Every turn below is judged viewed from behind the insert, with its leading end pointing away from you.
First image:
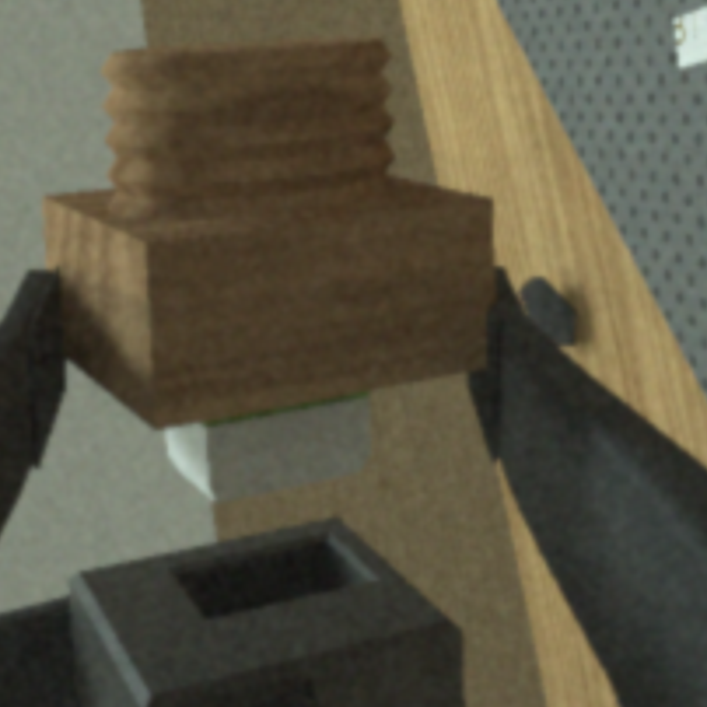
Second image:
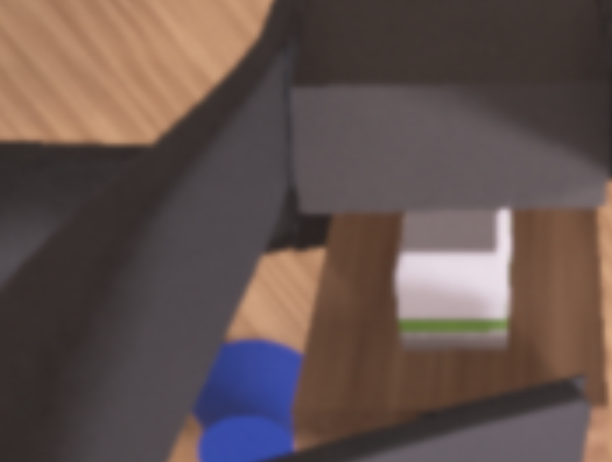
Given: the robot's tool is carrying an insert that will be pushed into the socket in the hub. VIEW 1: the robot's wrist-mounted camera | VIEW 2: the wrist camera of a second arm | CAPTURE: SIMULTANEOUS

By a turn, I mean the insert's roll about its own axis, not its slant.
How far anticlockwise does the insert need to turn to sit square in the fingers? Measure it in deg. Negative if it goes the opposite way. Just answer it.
-24

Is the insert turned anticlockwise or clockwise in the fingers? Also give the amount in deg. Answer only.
anticlockwise, 24°
